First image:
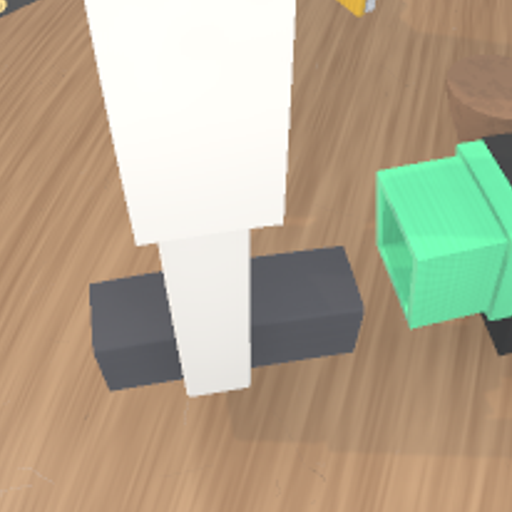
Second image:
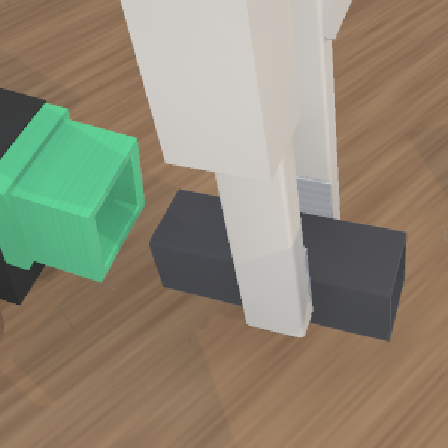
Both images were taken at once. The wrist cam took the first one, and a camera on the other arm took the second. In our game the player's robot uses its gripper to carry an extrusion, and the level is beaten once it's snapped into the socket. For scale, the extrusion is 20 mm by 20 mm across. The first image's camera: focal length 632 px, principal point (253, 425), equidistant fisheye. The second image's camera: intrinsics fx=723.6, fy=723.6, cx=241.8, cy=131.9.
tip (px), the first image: (348, 299)
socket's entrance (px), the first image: (394, 251)
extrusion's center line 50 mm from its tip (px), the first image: (145, 330)
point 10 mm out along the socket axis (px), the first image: (354, 260)
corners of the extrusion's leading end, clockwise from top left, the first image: (342, 243), (365, 309), (353, 354), (333, 291)
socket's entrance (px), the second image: (119, 210)
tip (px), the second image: (171, 238)
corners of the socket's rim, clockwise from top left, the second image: (133, 155), (139, 206), (105, 265), (96, 216)
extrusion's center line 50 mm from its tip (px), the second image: (352, 277)
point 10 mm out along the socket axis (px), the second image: (154, 221)
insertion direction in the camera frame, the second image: [-0.95, -0.25, 0.21]
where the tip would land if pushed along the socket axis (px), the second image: (128, 225)
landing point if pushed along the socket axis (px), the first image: (397, 287)
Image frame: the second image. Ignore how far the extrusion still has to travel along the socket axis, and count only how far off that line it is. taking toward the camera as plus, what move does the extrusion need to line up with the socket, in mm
+11 mm
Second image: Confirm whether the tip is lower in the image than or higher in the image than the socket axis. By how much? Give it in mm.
lower, 3 mm
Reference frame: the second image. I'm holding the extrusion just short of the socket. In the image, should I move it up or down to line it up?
up
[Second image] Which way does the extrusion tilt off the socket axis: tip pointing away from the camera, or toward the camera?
away
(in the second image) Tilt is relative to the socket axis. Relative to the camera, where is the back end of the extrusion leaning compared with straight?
Toward the camera
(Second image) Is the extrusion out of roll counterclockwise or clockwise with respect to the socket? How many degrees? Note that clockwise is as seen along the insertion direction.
0 degrees
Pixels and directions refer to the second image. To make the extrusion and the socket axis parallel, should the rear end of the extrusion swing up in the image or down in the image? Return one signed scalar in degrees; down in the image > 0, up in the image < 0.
4
